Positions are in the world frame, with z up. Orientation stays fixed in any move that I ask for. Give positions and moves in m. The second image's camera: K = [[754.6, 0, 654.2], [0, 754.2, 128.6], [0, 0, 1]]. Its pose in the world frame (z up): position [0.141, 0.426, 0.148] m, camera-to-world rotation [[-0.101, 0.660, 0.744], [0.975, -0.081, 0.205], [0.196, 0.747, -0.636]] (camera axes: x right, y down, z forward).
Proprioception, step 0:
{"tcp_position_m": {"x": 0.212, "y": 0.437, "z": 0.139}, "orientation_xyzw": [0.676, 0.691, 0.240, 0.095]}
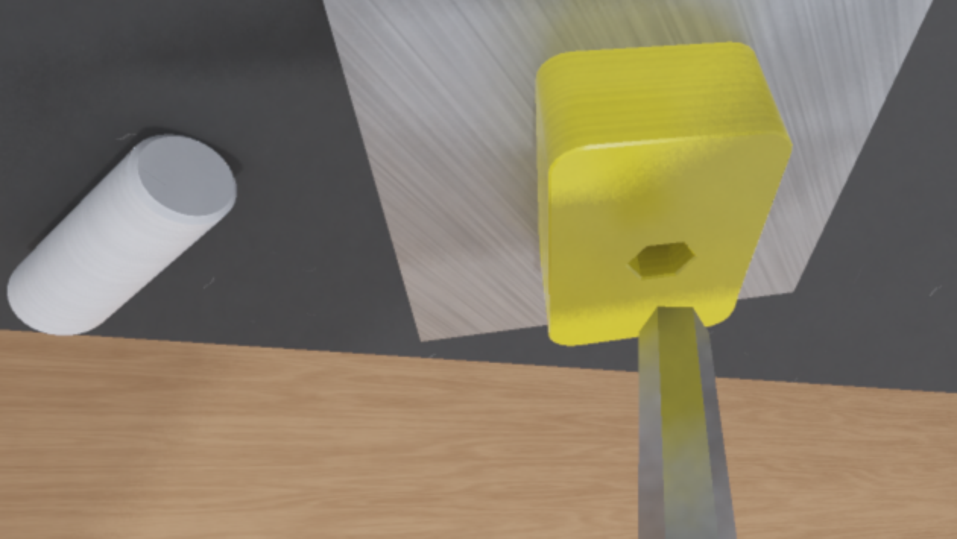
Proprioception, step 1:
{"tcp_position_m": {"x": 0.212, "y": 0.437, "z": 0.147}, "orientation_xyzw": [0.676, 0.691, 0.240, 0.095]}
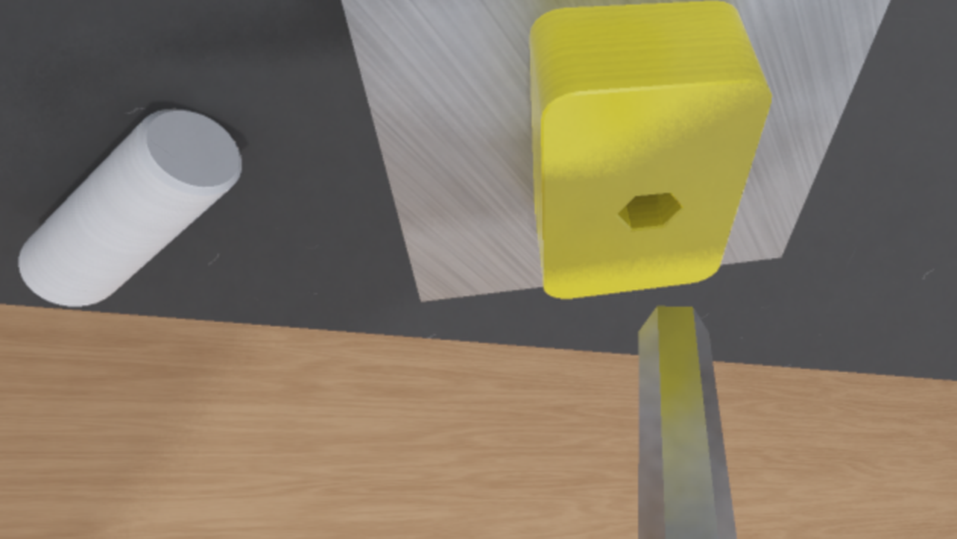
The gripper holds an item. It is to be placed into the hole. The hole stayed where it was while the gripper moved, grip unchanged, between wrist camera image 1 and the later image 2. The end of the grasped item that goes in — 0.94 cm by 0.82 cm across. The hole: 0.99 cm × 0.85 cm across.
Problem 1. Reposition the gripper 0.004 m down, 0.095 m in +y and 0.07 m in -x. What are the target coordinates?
{"x": 0.142, "y": 0.532, "z": 0.143}
